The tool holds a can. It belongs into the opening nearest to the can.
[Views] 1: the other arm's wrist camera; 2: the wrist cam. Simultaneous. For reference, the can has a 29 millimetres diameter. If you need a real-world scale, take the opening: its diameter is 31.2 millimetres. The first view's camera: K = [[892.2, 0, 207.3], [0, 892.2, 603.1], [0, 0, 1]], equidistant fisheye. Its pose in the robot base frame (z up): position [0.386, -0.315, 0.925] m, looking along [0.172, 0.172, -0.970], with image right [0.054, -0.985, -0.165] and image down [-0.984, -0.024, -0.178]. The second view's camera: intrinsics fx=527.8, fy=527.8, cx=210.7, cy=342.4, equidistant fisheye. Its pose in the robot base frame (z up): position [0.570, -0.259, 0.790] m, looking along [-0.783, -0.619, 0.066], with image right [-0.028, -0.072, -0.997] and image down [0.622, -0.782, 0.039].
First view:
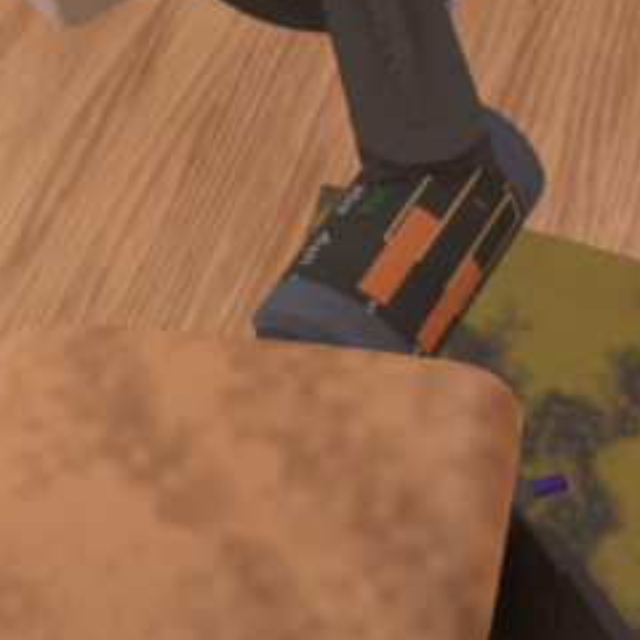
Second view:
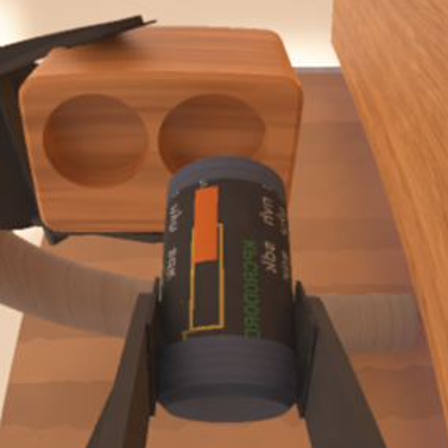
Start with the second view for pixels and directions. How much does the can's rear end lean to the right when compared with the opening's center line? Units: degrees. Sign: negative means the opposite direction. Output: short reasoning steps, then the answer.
Leading end at (226, 187)
50 mm back along its center line: (227, 386)
If it were straight, that would be at (230, 340)
The difference has a component of 2.2 px to the left
At about 5.23 px/mm, that's 2.2 / 5.23 = 0.4 mm
Its rear end leans asin(0.4 / 50) = 0° that way
Answer: 0

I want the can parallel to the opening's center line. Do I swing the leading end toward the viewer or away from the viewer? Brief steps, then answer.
Leading end at (226, 187)
50 mm back along its center line: (227, 386)
If it were straight, that would be at (230, 340)
The difference has a component of 59.6 px away from the viewer
At about 3.28 px/mm, that's 59.6 / 3.28 = 18.2 mm
Its rear end leans asin(18.2 / 50) = 21° that way, so its leading end points toward the viewer
Answer: Away

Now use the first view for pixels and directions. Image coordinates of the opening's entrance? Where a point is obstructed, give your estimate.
(284, 500)

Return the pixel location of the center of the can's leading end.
(319, 374)

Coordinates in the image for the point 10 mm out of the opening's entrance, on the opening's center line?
(298, 440)

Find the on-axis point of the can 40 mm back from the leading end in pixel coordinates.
(439, 202)

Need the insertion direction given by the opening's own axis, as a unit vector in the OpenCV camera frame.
[-0.23, 0.96, -0.14]

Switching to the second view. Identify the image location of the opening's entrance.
(213, 144)

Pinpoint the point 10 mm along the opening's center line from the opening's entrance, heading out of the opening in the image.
(212, 160)

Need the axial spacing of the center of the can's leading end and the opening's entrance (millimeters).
23.0 mm

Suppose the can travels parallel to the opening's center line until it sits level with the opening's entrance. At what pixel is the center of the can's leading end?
(224, 145)

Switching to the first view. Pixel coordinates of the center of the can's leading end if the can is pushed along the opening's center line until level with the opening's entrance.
(290, 507)

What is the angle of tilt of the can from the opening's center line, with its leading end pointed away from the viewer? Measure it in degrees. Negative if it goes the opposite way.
5
